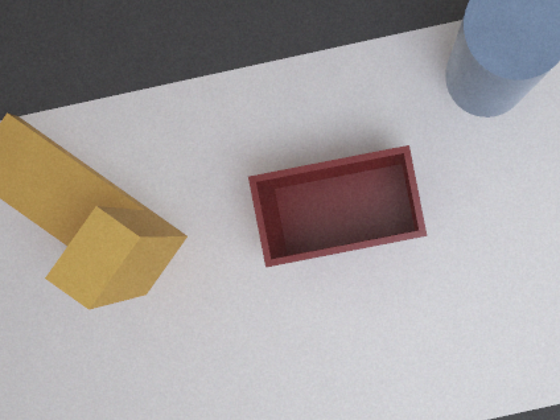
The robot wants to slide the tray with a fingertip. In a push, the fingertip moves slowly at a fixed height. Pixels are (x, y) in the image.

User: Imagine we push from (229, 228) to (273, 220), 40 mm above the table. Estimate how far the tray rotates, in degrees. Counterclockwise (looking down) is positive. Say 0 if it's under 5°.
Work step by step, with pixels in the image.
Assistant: In the image, it goes mostly right.
The center of mass is at (342, 208).
The push's line passes through the center of mass.
Pushing right, through the center of mass, slides it with almost no turn.
Answer: 0
